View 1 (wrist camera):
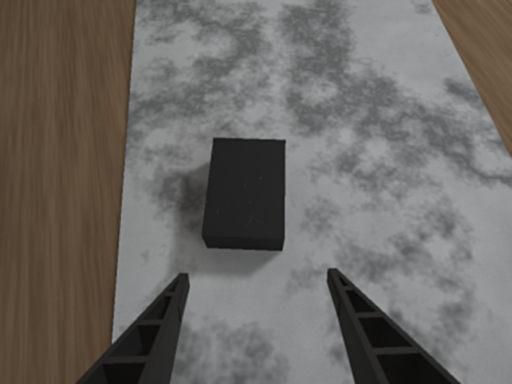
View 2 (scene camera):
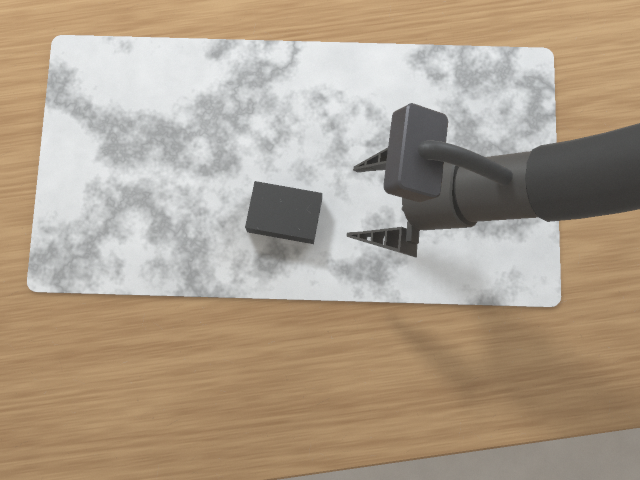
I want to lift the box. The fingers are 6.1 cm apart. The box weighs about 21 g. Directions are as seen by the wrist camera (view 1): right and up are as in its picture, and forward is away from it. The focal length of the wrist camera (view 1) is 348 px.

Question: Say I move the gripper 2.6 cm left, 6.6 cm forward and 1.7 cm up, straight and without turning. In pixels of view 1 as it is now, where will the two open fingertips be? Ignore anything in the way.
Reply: (167, 227) and (264, 224)

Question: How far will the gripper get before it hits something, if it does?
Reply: About 5.4 cm

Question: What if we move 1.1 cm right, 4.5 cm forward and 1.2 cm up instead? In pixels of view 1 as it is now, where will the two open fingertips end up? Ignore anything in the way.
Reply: (224, 238) and (330, 234)

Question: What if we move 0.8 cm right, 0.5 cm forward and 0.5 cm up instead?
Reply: (208, 266) and (341, 261)
